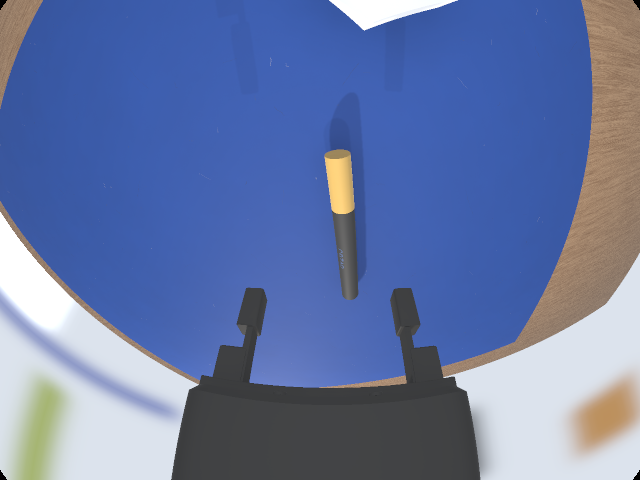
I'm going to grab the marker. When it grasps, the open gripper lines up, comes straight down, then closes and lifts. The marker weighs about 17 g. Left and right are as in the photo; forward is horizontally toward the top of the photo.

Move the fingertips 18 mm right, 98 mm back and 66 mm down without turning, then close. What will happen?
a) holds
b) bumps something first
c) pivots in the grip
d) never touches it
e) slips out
d
